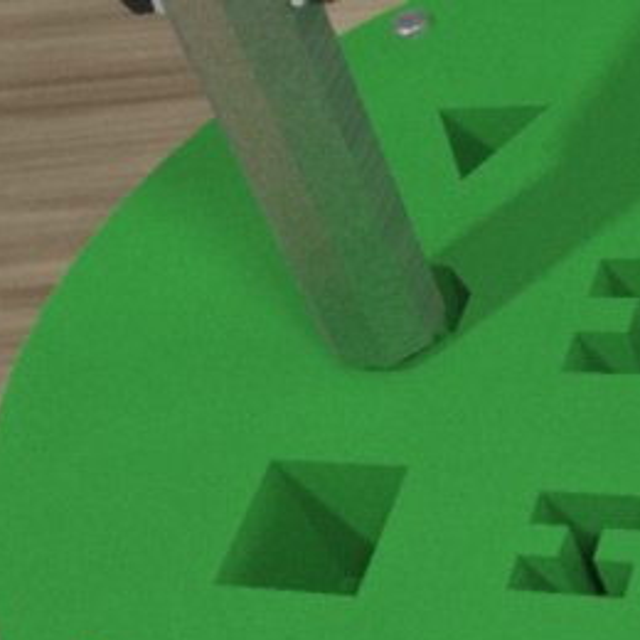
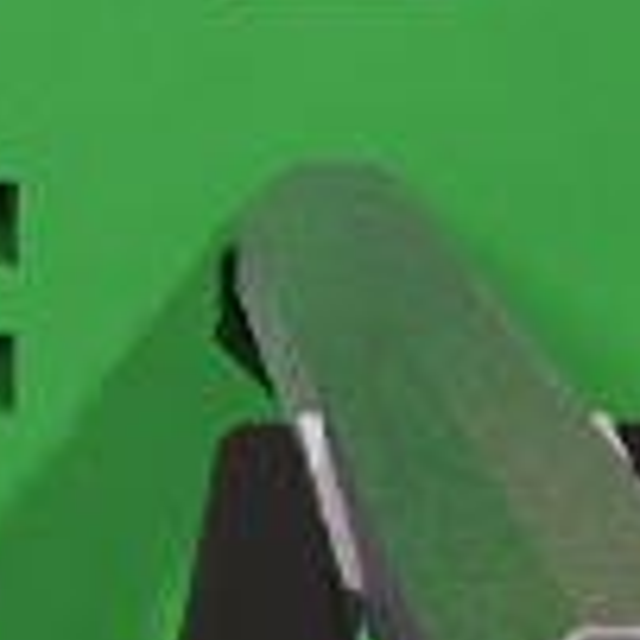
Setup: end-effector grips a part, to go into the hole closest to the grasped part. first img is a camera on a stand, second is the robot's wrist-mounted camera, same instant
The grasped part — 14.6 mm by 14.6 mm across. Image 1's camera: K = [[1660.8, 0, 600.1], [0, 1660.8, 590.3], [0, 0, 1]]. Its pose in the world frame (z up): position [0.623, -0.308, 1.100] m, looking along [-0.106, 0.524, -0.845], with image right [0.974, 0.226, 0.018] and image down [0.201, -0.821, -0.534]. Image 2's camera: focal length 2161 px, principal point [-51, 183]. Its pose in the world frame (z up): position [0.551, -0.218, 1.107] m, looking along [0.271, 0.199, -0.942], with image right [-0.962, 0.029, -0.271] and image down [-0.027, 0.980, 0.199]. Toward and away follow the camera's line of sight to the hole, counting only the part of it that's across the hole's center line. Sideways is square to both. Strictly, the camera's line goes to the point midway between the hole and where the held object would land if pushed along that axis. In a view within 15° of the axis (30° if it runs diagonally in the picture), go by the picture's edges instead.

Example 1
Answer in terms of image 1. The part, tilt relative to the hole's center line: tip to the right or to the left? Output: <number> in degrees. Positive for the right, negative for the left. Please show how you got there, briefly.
Tip at [386, 325]
30 mm back along its center line: [301, 135]
If it were straight, that would be at [293, 136]
The difference has a component of 8.0 px to the right
At about 9.01 px/mm, that's 8.0 / 9.01 = 0.9 mm
Its rear end leans asin(0.9 / 30) = 2° that way, so its tip points to the left
Final answer: -2
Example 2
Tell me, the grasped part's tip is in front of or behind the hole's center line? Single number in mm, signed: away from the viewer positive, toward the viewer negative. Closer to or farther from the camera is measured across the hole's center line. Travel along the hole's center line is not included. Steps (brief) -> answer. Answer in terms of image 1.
Image 1: tip at [386, 325], hole at [404, 311]
Image 2: tip at [331, 251], hole at [322, 299]
Let g be the gap along the axis, d the offset away from image 1's camera, and s the offset to the right in image 1
s ≈ -2.9 mm
In image 1 it looks -0.6 mm out along the axis: 0.77 g + 0.64 d + 0.01 s = -0.6
In image 2 it looks -2.8 mm out along the axis: 0.31 g + 0.95 d + 0.06 s = -2.8
Solving: g = 2.1 mm, d = -3.5 mm
Final answer: -3.5
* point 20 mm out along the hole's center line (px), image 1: [347, 191]
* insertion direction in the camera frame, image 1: [0.24, 0.58, 0.78]
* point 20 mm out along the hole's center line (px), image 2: [370, 373]
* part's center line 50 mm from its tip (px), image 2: [459, 473]
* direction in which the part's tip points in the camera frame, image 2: [0.03, -0.22, 0.98]
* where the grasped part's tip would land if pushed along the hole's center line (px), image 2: [327, 245]
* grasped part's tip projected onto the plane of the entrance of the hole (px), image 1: [391, 336]
